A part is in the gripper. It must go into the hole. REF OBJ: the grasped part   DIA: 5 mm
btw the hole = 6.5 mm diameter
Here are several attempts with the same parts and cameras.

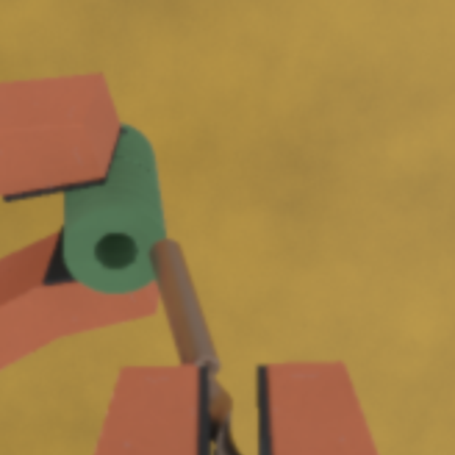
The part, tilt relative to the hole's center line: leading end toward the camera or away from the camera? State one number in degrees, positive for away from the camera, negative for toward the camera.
-6
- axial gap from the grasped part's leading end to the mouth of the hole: 3 mm

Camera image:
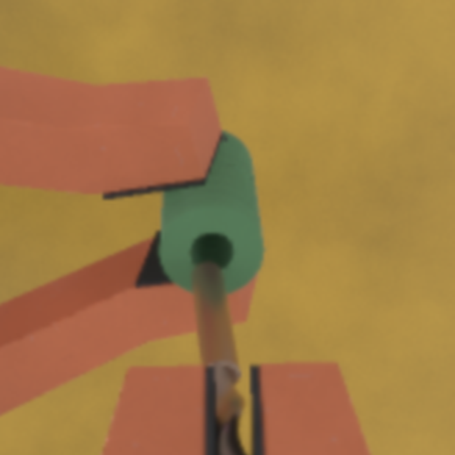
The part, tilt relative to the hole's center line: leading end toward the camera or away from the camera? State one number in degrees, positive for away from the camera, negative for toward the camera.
0
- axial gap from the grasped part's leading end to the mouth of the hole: 0 mm

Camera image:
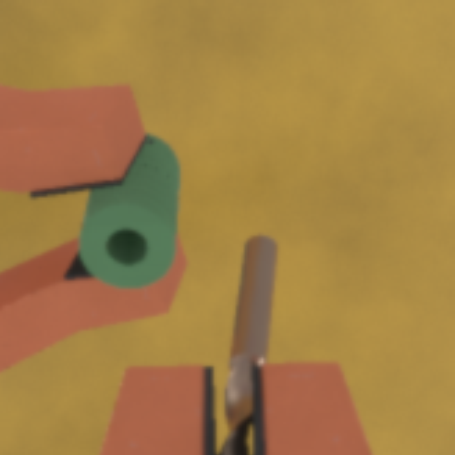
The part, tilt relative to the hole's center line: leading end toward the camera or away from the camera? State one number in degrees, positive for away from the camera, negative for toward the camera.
-9
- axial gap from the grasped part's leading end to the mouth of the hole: 11 mm

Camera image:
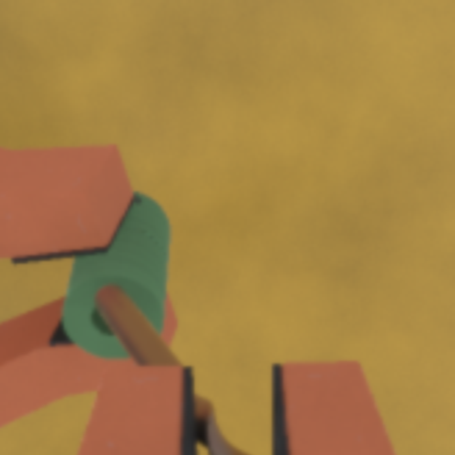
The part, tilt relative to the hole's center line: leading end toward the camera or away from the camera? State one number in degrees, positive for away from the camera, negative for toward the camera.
8
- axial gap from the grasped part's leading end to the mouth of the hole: 1 mm

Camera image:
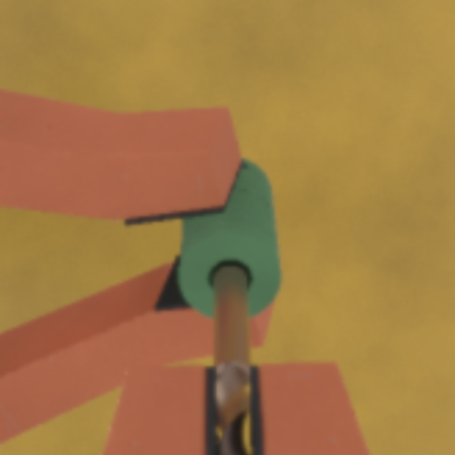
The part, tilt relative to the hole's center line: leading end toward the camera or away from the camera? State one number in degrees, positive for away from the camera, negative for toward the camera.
0
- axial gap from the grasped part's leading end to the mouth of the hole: 0 mm

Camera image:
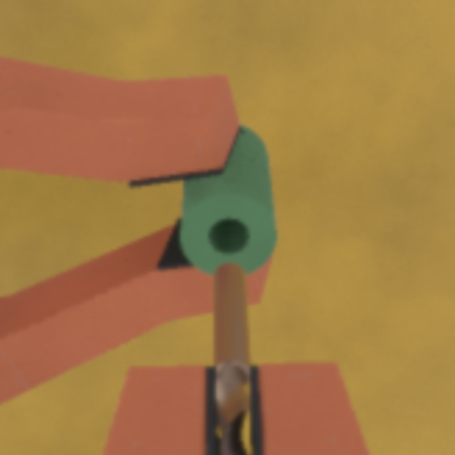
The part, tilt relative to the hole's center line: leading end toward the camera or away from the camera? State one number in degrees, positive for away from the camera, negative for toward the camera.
0
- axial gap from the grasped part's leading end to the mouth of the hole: 12 mm

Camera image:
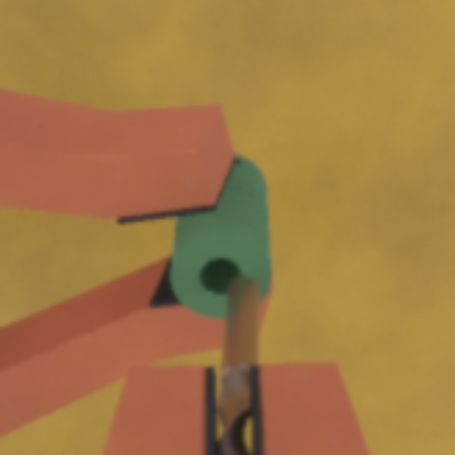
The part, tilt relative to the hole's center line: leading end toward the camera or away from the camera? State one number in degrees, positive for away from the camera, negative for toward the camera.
5
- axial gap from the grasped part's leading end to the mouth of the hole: 1 mm

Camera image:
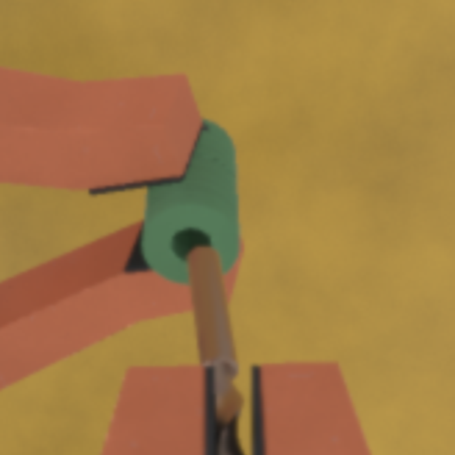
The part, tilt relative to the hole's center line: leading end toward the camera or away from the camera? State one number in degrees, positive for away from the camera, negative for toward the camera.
0
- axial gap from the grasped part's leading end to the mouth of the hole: 9 mm
